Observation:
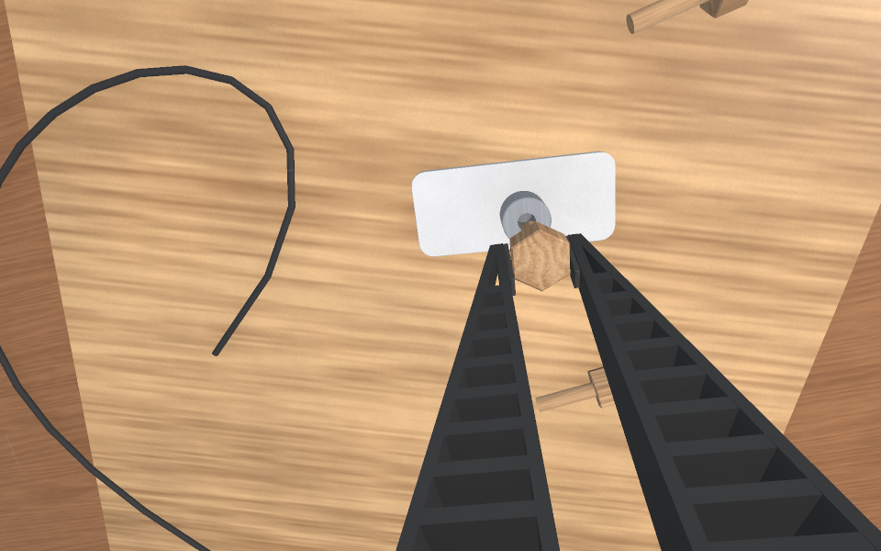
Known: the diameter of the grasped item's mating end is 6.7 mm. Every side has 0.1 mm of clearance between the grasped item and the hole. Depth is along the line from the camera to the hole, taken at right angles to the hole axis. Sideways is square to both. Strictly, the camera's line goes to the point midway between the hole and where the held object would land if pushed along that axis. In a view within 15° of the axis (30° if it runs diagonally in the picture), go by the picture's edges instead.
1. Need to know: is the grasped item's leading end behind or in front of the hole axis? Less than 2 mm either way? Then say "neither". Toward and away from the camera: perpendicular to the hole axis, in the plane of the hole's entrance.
neither
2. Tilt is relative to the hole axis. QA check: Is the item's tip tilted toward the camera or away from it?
The tip is tilted 2.1° away from the camera.
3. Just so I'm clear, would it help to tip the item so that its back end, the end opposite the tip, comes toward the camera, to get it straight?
No
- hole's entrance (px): (526, 222)
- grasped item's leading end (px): (530, 230)
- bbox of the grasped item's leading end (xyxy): [521, 221, 539, 238]
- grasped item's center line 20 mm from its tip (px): (535, 244)
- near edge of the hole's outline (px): (523, 214)
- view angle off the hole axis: 15.9°
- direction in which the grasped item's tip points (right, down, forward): [0.09, -0.33, 0.94]
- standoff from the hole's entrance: 10 mm
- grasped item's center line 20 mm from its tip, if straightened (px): (538, 246)
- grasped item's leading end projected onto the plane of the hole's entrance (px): (527, 223)
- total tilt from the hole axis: 2.8°
